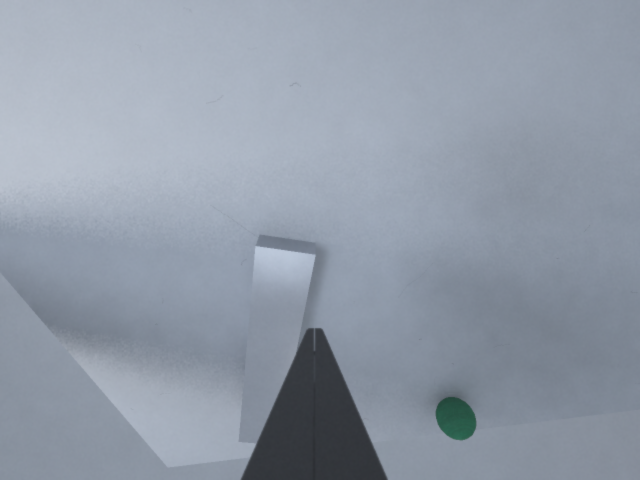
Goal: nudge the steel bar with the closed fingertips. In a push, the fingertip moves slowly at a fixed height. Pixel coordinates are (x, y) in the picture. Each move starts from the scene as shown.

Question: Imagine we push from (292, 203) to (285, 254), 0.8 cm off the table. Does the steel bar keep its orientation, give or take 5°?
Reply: Yes.

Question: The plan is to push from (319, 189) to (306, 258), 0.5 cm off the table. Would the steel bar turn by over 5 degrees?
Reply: No.

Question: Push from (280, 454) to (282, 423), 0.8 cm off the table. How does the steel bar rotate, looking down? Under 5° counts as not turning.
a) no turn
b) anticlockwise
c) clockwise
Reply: a

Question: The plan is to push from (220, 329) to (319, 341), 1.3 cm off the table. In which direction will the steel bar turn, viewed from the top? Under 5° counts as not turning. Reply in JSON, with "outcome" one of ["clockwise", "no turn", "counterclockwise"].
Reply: {"outcome": "clockwise"}

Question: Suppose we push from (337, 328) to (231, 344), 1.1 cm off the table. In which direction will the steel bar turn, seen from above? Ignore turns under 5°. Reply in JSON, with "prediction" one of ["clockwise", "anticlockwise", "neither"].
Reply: {"prediction": "anticlockwise"}

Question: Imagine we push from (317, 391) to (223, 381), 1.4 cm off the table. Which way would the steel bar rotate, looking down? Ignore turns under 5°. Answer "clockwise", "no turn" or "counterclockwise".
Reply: clockwise
